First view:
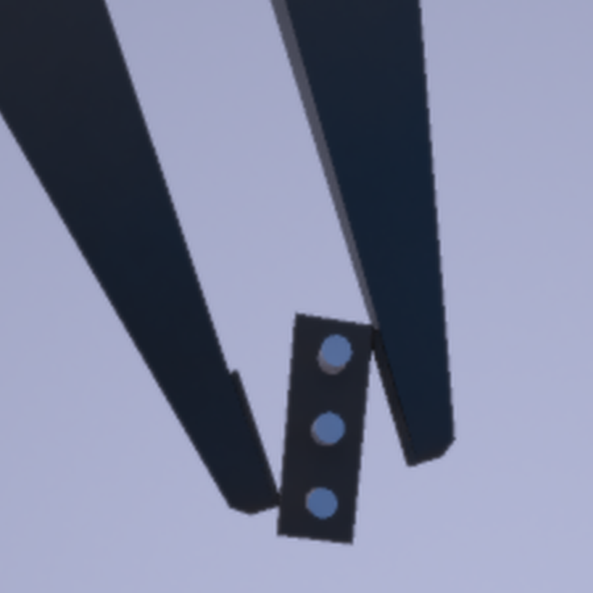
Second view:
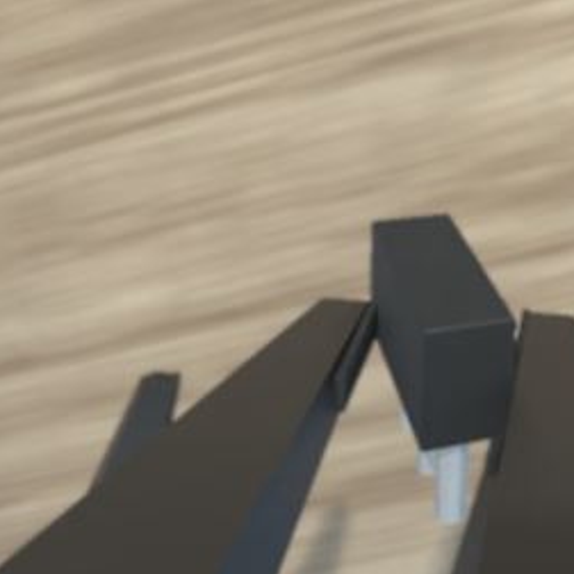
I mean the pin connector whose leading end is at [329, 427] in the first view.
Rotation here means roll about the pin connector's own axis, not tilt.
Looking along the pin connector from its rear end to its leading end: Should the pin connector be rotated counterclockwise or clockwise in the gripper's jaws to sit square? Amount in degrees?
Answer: Clockwise, 24°

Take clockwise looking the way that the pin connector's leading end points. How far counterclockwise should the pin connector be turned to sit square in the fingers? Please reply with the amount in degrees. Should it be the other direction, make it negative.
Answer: -24

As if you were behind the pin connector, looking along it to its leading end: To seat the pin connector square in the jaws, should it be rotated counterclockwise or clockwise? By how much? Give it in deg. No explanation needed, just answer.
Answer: Clockwise, 24°

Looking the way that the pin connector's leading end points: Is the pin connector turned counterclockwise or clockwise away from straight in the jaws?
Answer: Counterclockwise
